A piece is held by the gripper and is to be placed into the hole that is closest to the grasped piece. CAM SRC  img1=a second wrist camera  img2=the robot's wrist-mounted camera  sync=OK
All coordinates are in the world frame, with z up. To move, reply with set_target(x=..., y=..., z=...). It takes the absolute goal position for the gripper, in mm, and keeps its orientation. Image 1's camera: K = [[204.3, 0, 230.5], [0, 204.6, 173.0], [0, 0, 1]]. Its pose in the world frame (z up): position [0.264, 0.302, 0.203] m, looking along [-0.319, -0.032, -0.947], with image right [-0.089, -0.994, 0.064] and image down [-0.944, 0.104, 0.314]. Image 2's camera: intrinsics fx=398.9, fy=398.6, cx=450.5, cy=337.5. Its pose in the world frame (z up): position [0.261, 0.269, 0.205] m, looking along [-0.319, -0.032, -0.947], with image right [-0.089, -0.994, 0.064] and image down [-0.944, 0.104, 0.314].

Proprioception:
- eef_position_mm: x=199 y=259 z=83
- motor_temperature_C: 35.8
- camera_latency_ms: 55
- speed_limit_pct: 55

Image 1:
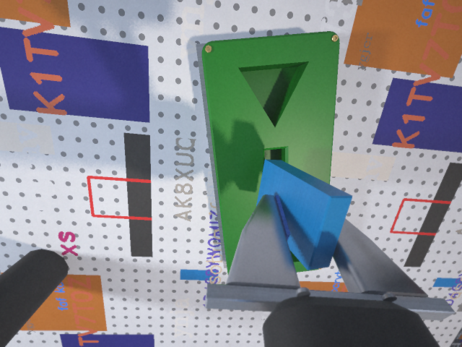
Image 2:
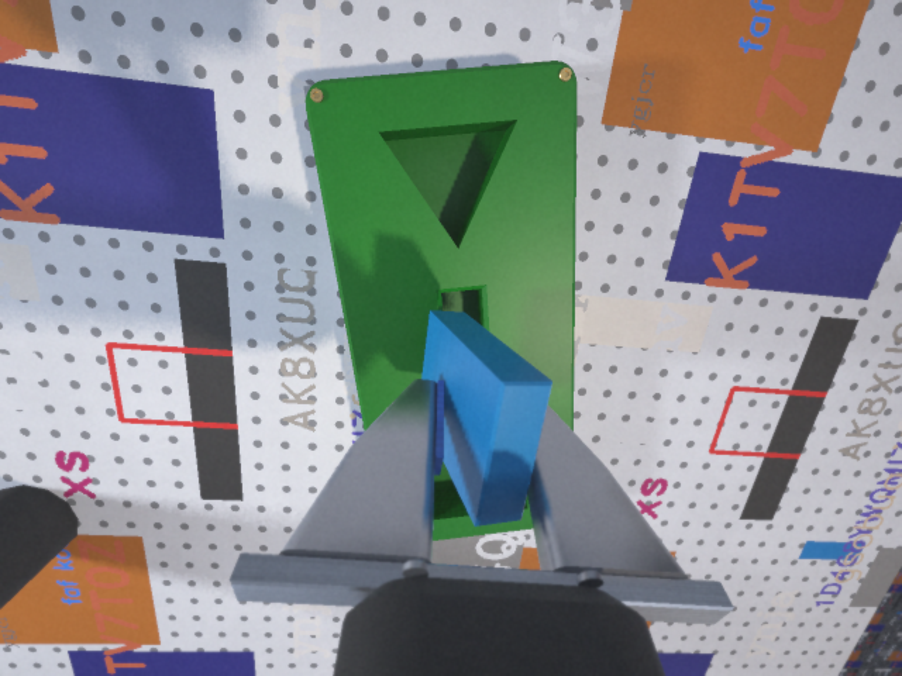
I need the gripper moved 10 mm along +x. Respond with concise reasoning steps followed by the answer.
Now at x=199 y=259 z=83
Move by x=10 y=0 z=0
x: 199 + 10 = 209
y: 259 + 0 = 259
z: 83 + 0 = 83
So: set_target(x=209, y=259, z=83)
